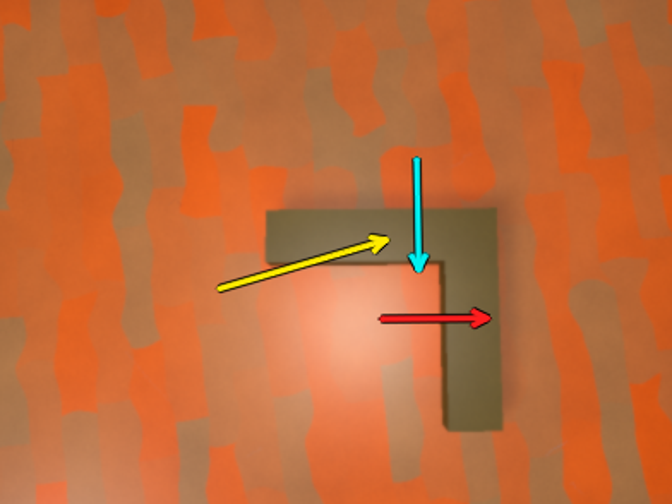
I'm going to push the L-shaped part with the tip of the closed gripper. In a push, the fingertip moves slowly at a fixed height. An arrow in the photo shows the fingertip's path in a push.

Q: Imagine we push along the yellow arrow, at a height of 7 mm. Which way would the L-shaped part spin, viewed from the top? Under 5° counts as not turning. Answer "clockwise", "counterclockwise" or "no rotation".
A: clockwise

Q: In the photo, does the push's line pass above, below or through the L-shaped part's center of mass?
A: Above it

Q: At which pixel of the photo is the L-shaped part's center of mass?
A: [417, 282]

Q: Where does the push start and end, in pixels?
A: From [219, 288] to [385, 240]
